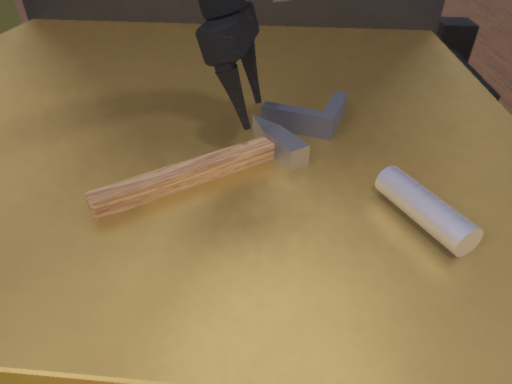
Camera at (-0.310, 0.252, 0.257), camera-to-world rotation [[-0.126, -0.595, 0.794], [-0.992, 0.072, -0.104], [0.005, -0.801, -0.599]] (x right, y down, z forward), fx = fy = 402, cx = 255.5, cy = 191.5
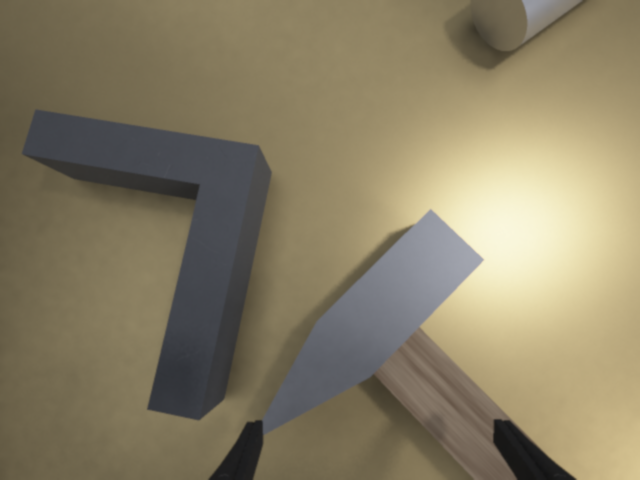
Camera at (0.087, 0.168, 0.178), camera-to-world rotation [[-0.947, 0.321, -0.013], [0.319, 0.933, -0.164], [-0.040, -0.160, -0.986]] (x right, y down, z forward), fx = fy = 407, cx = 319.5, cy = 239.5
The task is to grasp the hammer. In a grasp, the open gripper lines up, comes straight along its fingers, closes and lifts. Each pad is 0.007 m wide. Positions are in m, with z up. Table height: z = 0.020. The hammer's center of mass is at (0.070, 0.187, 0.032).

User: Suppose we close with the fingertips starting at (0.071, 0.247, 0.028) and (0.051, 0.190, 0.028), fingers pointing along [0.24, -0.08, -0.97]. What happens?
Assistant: It swings in the fingers, since they grip too far from its center of mass.
